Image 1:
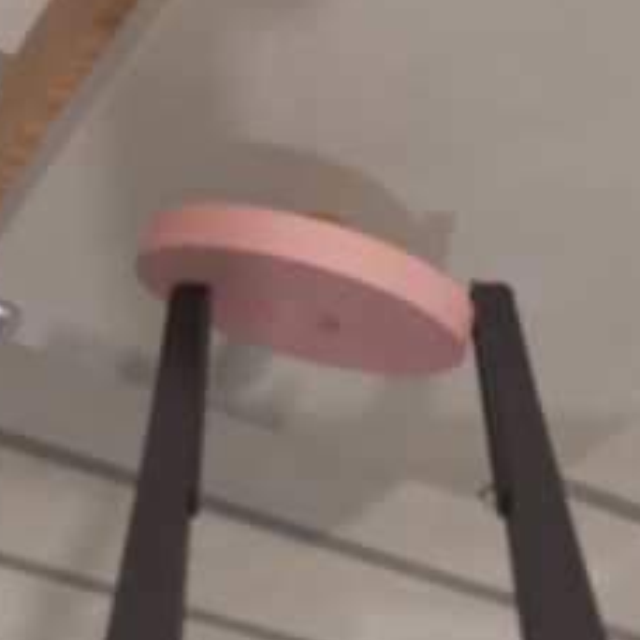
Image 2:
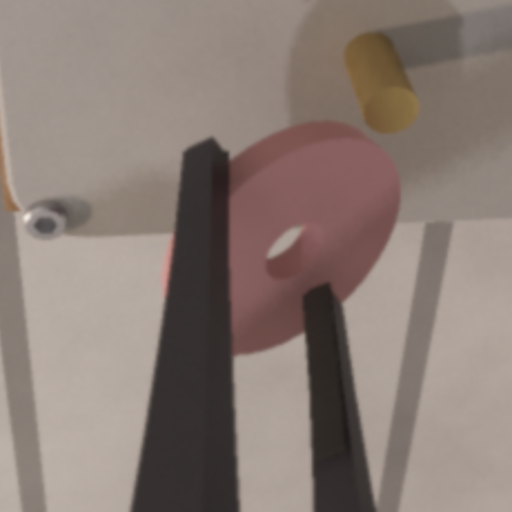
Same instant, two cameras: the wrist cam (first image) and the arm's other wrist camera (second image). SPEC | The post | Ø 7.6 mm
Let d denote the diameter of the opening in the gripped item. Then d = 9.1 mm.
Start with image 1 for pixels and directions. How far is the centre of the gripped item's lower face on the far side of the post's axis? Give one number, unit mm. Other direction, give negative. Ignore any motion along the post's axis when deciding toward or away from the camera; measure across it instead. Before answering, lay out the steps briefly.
Image 1: leading end at (308, 275), post at (320, 324)
Image 2: leading end at (276, 231), post at (391, 110)
Let g be the gap along the axis, d the offset away from image 1's camera, and s the offset to the right in image 1
s ≈ -1.2 mm
In image 1 it looks -5.0 mm out along the axis: 0.79 g + 0.61 d = -5.0
In image 2 it looks -19.7 mm across the axis (right is positive): 0.99 d - 0.17 s = -19.7
Solving: g = 9.2 mm, d = -20.1 mm
=> -20.1
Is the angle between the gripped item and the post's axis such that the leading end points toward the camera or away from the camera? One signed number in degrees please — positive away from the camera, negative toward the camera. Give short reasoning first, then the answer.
If it were straight, the gripped item would be seen about 50° from end-on
It's seen about 72° from end-on
Its tail end leans 72 - 50 = 22° away from the camera, so its leading end points toward the camera
=> -22
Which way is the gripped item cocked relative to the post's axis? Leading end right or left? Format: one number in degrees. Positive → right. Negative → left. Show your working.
Leading end at (308, 275)
10 mm back along its center line: (282, 368)
If it were straight, that would be at (309, 355)
The difference has a component of 27.6 px left
At about 10.13 px/mm, that's 27.6 / 10.13 = 2.7 mm
Its tail end leans asin(2.7 / 10) = 16° that way, so its leading end points right
=> 16
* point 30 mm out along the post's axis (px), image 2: (451, 264)
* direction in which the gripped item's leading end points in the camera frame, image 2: [-0.53, -0.51, 0.68]
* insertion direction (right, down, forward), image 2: [-0.10, -0.55, 0.83]
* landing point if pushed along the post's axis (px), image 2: (267, 187)
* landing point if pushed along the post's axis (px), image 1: (307, 208)
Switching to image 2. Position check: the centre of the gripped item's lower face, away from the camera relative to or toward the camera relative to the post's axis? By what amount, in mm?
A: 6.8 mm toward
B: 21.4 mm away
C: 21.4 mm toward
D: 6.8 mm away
D
